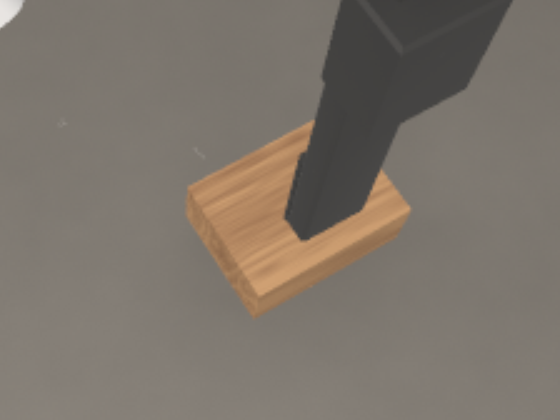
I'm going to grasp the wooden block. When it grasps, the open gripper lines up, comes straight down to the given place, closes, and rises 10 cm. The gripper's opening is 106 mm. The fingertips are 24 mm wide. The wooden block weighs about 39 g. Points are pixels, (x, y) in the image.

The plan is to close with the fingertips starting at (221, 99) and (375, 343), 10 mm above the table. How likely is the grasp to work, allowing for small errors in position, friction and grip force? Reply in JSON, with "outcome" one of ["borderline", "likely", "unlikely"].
{"outcome": "likely"}
